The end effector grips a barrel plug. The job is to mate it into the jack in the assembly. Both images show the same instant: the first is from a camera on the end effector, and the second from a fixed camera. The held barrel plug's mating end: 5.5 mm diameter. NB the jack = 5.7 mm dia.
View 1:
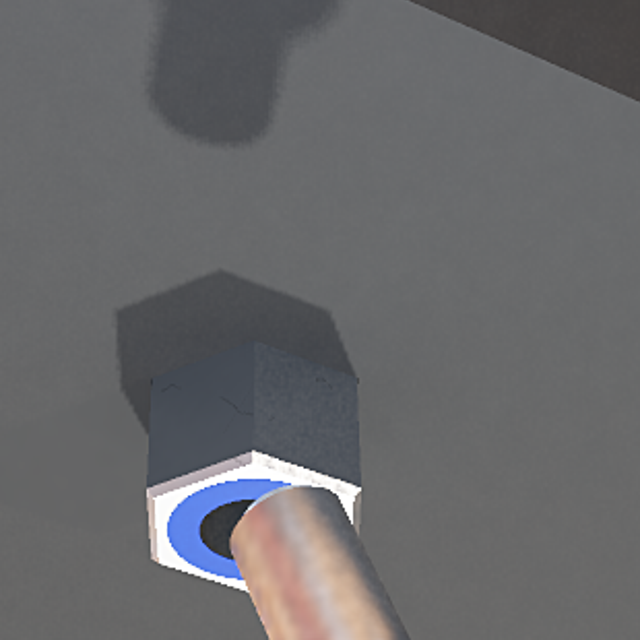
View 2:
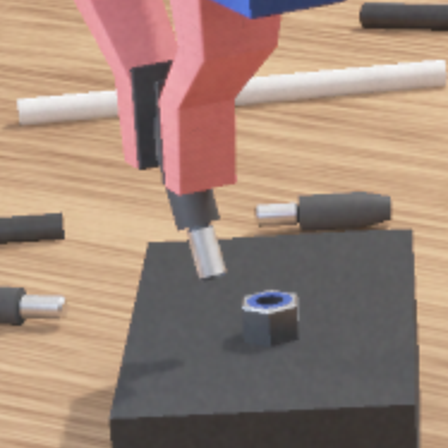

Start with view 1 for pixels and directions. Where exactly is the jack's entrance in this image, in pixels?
(254, 530)
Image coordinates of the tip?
(280, 513)
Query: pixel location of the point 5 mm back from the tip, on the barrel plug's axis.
(320, 599)
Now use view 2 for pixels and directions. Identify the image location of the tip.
(213, 278)
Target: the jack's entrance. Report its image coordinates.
(269, 300)
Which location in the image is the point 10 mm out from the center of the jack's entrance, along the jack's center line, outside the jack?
(266, 253)
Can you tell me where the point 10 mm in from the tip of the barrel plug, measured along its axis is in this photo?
(200, 230)
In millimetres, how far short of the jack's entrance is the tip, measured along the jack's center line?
7 mm
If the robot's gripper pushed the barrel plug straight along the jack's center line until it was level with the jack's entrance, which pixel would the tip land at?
(216, 310)
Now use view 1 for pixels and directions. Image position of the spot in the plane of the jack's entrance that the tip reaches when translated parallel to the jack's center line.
(279, 395)
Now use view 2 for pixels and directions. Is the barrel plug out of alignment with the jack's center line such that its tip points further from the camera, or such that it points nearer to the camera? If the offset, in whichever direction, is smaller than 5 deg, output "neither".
Nearer
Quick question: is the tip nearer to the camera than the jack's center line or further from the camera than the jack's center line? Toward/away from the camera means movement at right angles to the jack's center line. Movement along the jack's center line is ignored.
Nearer
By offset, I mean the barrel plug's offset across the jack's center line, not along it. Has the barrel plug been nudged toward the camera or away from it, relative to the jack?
Toward it
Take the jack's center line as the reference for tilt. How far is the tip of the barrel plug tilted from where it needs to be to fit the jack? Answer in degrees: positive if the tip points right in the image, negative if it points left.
+11°
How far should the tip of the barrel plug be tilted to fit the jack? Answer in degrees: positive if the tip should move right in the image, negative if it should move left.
-11°
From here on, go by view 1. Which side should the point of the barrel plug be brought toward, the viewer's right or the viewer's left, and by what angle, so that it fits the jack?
The viewer's right, 21°
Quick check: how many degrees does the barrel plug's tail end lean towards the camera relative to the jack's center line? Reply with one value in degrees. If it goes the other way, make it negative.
+3
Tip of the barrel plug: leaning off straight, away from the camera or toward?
Away
